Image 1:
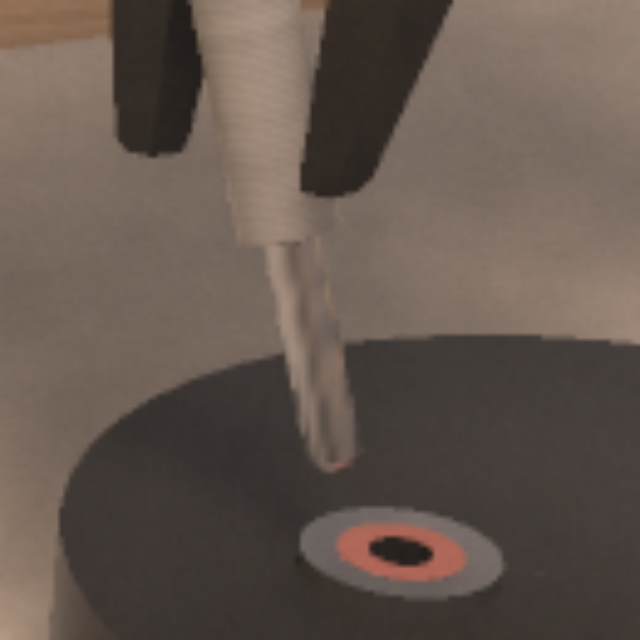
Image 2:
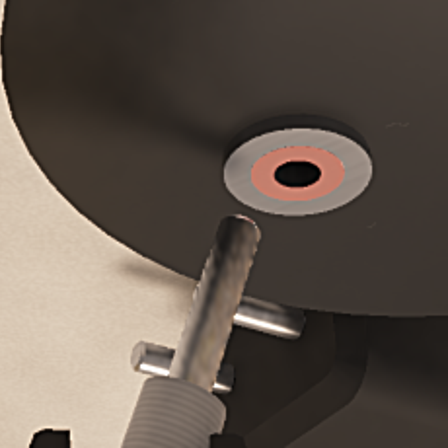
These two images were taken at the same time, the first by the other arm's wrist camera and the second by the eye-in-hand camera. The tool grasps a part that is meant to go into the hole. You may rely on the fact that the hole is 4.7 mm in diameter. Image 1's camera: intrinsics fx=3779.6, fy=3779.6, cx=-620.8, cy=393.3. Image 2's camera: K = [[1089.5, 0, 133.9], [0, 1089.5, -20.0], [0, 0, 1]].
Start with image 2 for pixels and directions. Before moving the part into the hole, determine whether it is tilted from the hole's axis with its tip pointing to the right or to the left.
right
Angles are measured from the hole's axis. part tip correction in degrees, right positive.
-18
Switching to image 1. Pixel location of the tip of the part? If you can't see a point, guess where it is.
[335, 462]
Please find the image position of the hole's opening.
[400, 551]
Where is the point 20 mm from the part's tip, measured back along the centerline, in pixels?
[284, 203]
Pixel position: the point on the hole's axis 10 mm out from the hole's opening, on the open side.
[417, 427]
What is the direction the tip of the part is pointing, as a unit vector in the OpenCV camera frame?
[0.25, 0.94, 0.25]
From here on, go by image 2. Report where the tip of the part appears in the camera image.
[241, 223]
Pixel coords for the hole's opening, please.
[297, 174]
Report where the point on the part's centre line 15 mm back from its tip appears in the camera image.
[194, 367]
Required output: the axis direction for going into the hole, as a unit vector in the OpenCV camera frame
[0.03, -0.70, 0.71]
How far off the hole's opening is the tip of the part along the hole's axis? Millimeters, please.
5.7 mm
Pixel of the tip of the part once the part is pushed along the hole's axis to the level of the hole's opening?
[239, 174]
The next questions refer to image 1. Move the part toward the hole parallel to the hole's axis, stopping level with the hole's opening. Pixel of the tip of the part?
[326, 532]
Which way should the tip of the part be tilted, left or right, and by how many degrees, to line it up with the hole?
Left, 17 degrees
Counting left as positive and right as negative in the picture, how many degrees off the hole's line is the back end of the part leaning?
17°
